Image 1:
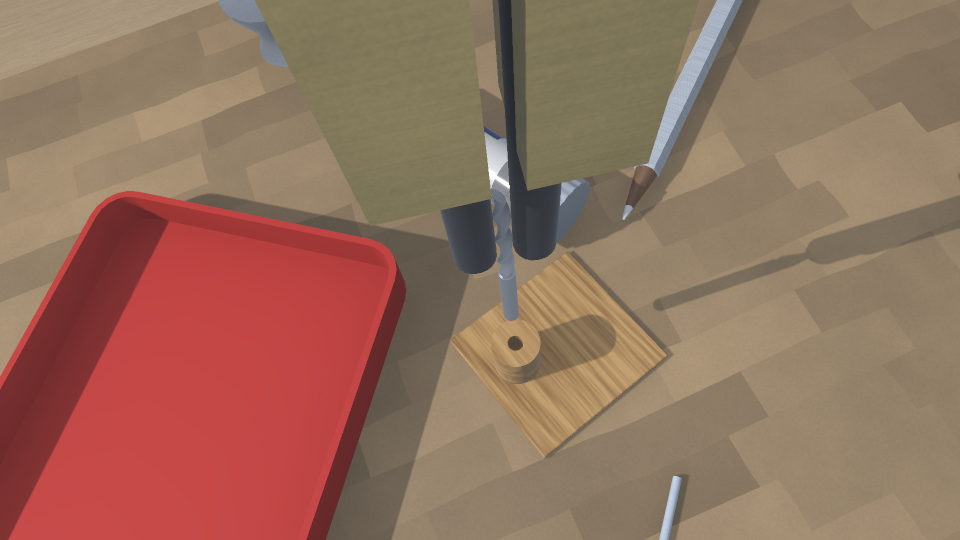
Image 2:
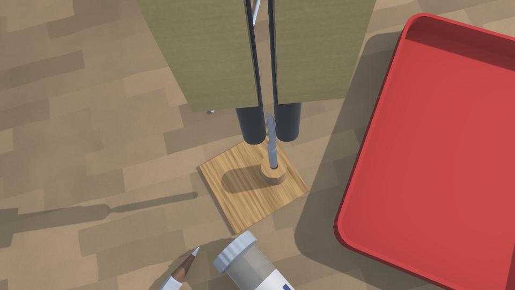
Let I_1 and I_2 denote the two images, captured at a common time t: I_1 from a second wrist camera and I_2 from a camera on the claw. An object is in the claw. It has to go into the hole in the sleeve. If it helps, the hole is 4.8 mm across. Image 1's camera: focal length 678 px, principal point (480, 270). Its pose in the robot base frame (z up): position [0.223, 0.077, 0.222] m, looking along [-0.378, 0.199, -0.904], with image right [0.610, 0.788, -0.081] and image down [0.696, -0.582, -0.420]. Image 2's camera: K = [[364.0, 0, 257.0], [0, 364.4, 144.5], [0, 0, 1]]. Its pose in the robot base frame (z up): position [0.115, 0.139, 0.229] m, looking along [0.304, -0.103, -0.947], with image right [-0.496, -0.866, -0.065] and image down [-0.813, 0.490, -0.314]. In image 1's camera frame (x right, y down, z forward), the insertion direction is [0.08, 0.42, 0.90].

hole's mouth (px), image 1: (515, 342)
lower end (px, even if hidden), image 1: (511, 314)
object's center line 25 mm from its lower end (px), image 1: (507, 279)
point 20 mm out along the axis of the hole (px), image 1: (513, 320)
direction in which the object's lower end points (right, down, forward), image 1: [0.08, 0.42, 0.90]
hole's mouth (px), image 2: (273, 165)
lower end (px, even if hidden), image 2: (273, 164)
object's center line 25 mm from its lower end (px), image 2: (272, 150)
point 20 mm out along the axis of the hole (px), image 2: (273, 155)
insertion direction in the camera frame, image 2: [0.07, 0.31, 0.95]
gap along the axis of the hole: 15.6 mm
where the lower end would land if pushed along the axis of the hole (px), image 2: (274, 171)
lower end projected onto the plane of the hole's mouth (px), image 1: (513, 332)

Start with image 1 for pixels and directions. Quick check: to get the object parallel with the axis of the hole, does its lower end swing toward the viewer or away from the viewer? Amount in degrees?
0°

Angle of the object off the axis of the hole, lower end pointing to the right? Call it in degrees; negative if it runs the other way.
0

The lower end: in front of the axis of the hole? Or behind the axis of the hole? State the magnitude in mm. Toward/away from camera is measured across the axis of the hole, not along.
3.5 mm behind

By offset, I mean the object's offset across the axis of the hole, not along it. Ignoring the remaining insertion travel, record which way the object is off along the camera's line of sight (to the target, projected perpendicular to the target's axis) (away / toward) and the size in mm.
Away, 3.5 mm
